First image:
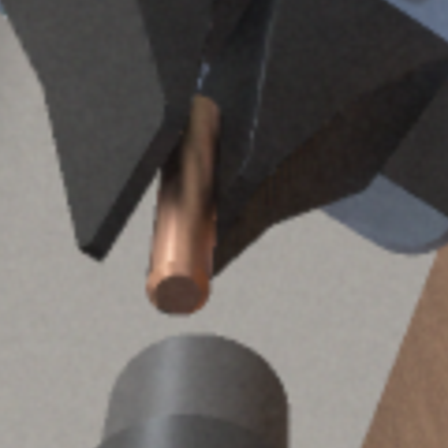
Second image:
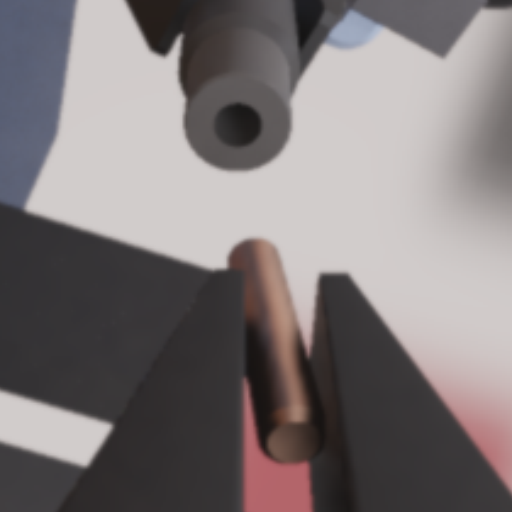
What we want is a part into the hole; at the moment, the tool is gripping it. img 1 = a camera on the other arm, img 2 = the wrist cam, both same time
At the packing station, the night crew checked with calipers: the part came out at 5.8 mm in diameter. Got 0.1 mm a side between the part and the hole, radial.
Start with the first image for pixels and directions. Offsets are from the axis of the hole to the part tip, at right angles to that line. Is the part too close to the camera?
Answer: No.

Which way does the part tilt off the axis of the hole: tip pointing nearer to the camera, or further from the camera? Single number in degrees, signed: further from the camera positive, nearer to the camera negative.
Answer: 9.6
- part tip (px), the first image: [177, 294]
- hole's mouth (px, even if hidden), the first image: [198, 414]
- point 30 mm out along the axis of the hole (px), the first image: [214, 255]
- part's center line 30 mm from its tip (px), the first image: [193, 126]
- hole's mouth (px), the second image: [237, 125]
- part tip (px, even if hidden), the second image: [252, 258]
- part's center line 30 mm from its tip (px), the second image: [291, 428]
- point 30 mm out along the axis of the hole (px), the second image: [235, 266]
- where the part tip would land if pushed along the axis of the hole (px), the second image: [251, 146]
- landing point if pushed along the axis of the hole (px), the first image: [158, 430]

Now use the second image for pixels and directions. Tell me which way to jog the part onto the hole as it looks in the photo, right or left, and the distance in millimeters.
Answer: Left, 1.8 millimeters

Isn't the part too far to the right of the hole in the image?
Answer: Yes

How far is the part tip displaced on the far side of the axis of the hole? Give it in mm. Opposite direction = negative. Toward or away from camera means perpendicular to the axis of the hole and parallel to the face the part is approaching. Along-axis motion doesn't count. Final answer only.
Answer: 2.8
